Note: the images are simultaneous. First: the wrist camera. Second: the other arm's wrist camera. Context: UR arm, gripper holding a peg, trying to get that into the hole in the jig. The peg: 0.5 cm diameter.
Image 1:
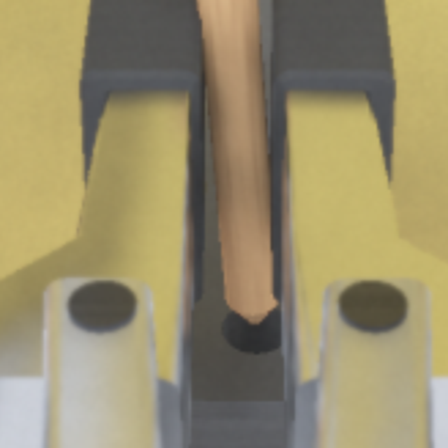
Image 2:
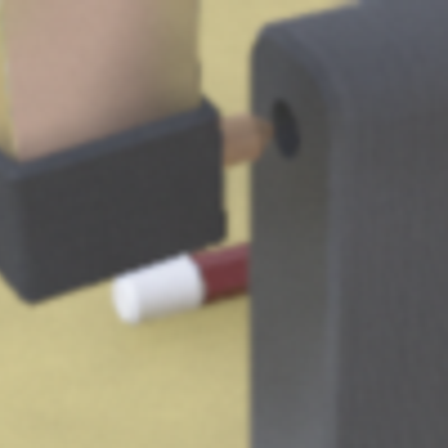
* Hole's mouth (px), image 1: [256, 328]
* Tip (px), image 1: [255, 319]
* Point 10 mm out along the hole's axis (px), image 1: [256, 248]
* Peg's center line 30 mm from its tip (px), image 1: [232, 60]
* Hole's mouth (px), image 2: [285, 129]
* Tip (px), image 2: [271, 129]
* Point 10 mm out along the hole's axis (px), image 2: [202, 150]
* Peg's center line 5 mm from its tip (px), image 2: [232, 140]
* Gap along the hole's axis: 1.7 mm
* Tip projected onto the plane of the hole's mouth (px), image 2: [285, 125]
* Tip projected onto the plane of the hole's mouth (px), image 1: [254, 332]
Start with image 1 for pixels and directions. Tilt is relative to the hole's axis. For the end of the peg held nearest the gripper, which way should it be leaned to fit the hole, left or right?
right
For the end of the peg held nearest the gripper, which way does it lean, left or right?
left
